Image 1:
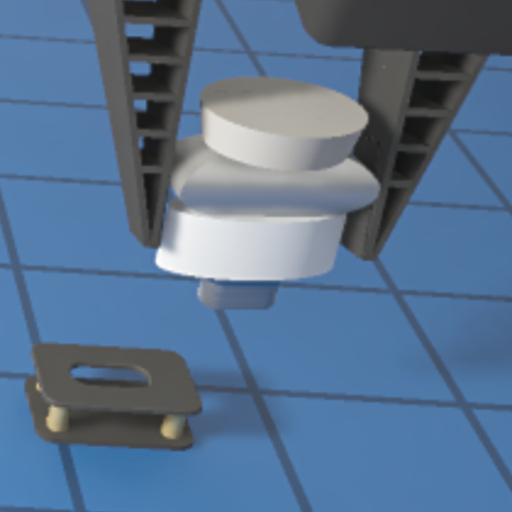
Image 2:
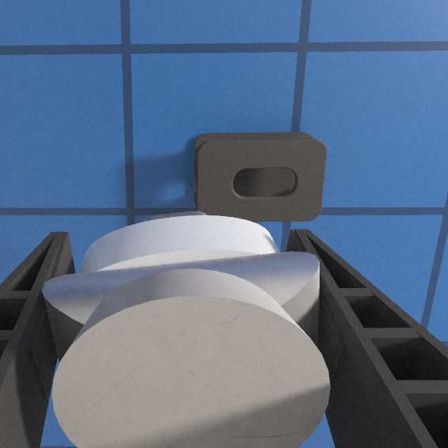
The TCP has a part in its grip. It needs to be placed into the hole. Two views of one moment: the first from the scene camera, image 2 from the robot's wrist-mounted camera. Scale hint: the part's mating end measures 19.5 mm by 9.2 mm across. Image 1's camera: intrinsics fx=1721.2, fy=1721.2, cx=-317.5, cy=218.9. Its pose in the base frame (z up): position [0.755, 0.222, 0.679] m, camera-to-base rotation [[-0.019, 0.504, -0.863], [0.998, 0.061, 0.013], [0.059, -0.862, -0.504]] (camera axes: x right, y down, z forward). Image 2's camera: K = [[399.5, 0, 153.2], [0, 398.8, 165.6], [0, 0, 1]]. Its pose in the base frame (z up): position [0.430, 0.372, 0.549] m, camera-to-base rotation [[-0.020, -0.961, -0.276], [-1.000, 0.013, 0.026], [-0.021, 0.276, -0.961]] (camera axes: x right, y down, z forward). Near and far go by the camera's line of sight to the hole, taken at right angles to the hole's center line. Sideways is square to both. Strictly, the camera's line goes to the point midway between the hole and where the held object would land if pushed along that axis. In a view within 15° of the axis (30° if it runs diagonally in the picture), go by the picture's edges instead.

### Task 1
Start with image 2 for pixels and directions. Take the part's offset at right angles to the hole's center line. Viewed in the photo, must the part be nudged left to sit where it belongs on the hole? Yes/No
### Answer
No

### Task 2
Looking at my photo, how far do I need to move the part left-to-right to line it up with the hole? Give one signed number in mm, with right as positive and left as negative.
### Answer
+29.0 mm

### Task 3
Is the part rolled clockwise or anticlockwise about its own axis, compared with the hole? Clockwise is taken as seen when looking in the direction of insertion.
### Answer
anticlockwise

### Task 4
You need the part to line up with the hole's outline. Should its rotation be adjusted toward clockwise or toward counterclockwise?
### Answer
It should be adjusted toward clockwise.

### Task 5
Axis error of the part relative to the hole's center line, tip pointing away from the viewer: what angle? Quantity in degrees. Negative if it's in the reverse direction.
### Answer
-1

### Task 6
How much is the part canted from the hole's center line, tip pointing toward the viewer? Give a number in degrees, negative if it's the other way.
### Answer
1

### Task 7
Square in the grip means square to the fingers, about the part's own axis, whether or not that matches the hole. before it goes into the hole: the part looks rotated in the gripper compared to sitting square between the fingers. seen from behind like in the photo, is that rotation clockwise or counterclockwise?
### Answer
counterclockwise

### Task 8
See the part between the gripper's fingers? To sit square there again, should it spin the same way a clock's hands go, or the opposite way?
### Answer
It should spin the same way as a clock's hands, by 6°.

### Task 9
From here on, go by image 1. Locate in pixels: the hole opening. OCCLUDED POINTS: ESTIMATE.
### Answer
[110, 374]

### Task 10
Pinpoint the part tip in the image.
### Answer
[235, 301]

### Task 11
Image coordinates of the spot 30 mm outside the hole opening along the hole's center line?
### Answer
[132, 276]

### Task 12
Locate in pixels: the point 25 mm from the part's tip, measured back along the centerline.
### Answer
[256, 215]

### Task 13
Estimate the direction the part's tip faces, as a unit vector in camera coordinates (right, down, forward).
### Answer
[-0.06, 0.87, 0.48]

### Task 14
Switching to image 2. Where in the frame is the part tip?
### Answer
[175, 227]

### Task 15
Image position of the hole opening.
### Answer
[264, 183]

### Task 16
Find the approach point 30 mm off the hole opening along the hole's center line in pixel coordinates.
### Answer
[294, 221]

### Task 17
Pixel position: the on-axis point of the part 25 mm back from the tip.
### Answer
[179, 279]

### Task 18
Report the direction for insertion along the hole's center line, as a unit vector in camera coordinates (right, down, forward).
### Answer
[0.02, -0.28, 0.96]

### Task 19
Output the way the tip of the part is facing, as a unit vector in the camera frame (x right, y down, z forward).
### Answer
[0.02, -0.30, 0.95]

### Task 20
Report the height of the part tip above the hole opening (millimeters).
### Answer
21.3 mm

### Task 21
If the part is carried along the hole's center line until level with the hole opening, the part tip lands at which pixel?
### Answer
[173, 199]

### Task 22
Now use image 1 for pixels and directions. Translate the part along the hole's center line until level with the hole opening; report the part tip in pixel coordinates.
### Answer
[217, 369]
